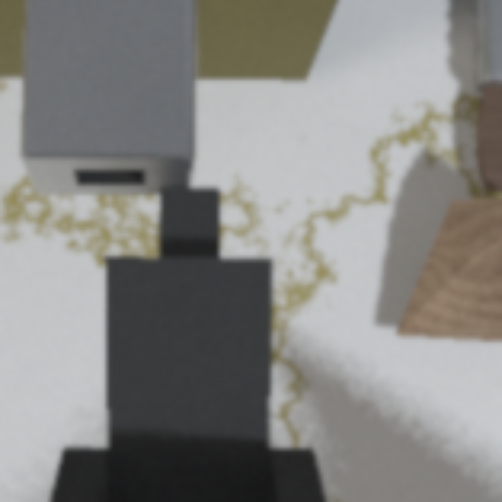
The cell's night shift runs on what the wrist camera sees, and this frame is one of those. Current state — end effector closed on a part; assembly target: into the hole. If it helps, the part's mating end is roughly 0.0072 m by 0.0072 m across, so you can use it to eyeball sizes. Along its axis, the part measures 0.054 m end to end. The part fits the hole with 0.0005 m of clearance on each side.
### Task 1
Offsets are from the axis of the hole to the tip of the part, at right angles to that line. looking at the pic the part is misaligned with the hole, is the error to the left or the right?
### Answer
to the right
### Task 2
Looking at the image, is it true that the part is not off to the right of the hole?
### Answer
No
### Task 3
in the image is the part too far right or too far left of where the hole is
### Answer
too far right
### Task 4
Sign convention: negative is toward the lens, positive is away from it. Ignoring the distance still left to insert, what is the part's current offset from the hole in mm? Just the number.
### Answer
6.4
